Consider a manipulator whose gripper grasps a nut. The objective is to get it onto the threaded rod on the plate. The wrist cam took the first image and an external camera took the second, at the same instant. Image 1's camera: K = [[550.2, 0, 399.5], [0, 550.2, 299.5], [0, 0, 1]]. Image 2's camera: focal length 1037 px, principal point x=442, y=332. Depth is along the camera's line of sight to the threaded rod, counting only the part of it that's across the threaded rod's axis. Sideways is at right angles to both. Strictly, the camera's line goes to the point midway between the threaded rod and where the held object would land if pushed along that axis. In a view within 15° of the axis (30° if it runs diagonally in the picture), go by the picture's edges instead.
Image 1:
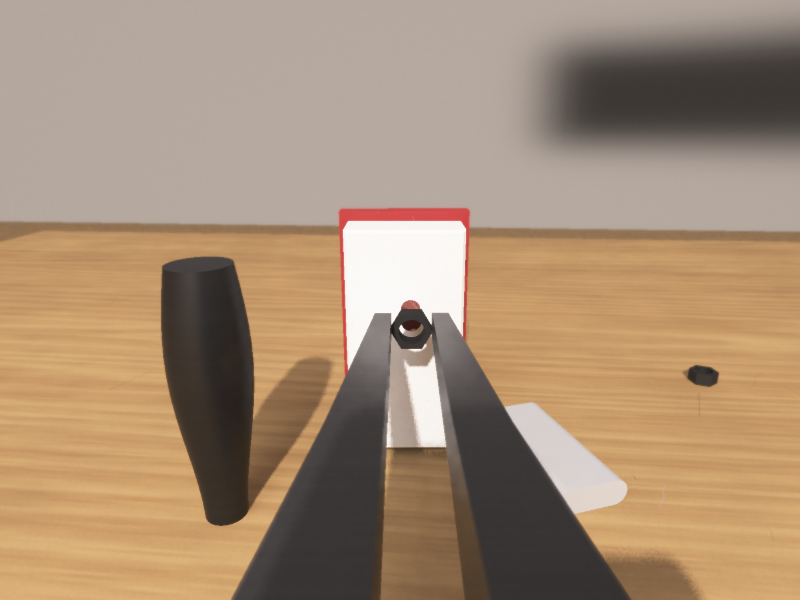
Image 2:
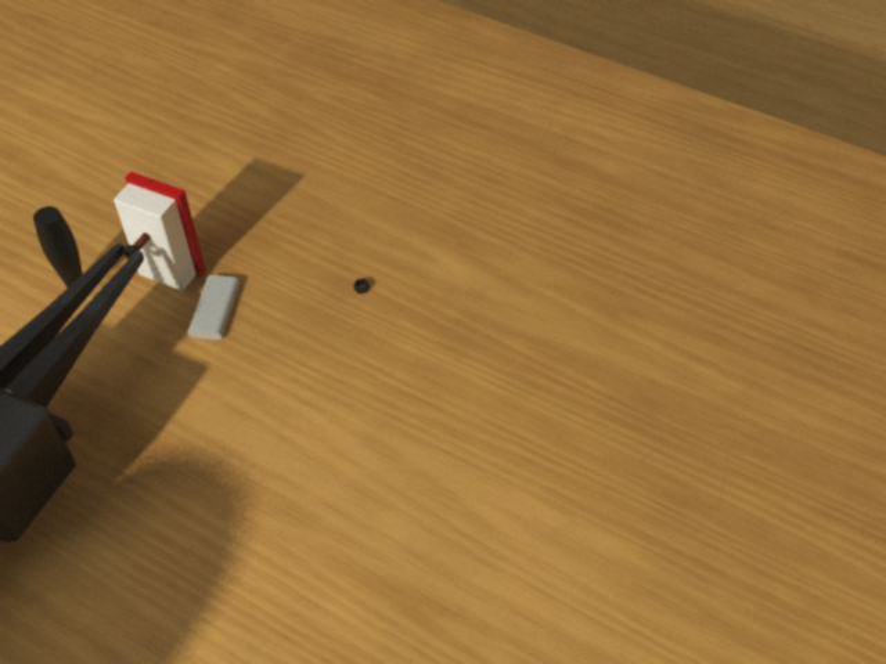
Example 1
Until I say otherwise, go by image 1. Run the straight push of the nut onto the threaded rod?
Yes. It's lined up and straight, so slide it straight on.
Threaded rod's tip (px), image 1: x=411, y=321
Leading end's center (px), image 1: x=411, y=325
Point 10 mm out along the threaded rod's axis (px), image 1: x=411, y=334
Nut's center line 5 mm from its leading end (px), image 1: x=411, y=331
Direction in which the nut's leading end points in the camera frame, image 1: [0.00, -0.30, 0.95]
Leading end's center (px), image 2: x=134, y=250
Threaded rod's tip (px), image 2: x=136, y=247
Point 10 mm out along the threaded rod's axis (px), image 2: x=127, y=257
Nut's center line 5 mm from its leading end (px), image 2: x=129, y=255
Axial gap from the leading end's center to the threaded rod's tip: 3 mm
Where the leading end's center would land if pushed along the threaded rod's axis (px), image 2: x=136, y=247
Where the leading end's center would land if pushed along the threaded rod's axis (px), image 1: x=411, y=321
